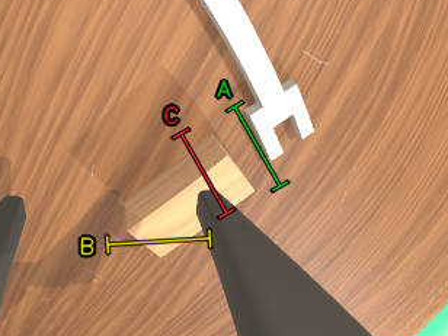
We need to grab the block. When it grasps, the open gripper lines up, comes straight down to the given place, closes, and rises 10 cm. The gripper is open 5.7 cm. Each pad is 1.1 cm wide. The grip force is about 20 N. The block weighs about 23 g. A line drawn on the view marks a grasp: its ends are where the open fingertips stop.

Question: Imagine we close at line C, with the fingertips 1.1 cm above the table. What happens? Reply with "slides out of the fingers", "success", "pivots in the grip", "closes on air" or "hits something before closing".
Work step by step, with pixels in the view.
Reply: Open fingertips: (181, 133) and (226, 213)
Way in: clear.
The fingers overlap it by 1.3 cm from their tips.
Width at the pads: 2.8 cm
Once gripped, the pads press on it about 10° from head-on.
Weight: about 23 g
Center of mass: (186, 197), 1.4 cm horizontally from the middle of where it's gripped
The pads can hold that.
Answer: success
